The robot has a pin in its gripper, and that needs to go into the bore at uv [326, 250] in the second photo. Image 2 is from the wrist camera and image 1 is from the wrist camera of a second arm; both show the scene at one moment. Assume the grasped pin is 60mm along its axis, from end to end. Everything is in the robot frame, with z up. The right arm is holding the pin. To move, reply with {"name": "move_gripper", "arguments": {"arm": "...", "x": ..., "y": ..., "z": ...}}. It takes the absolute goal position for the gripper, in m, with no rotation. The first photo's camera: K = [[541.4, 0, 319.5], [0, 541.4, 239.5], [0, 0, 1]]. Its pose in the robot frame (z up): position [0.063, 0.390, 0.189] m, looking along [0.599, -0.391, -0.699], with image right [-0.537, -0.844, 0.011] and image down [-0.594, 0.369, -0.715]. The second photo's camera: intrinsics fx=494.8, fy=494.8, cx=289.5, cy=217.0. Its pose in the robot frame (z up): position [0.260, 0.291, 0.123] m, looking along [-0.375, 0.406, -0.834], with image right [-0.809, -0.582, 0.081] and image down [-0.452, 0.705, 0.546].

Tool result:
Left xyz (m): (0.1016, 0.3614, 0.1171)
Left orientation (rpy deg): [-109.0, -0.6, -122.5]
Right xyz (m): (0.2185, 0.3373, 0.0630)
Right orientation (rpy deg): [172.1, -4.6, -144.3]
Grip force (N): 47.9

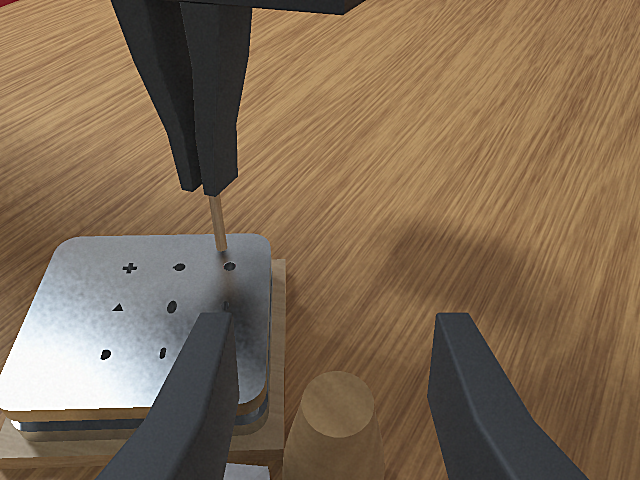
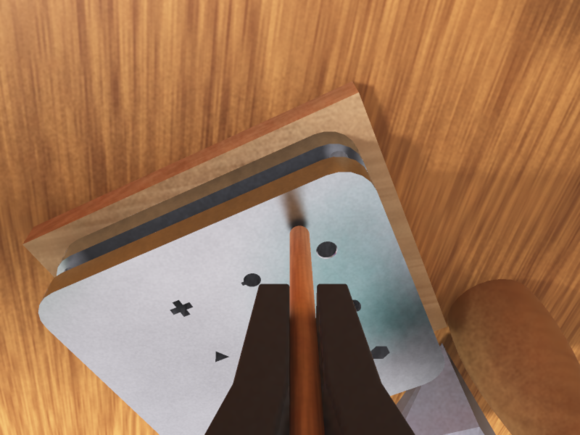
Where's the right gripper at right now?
(0.2185, 0.3373, 0.0630)
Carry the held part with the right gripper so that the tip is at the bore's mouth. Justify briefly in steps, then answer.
Now at (0.2185, 0.3373, 0.0630)
Move by (-0.0091, 0.0011, -0.0019)
x: 0.2185 - 0.0091 = 0.2094
y: 0.3373 + 0.0011 = 0.3384
z: 0.0630 - 0.0019 = 0.0611
Final answer: {"name": "move_gripper", "arguments": {"arm": "right", "x": 0.2094, "y": 0.3384, "z": 0.0611}}
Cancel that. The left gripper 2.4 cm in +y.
{"name": "move_gripper", "arguments": {"arm": "left", "x": 0.1016, "y": 0.3854, "z": 0.1171}}
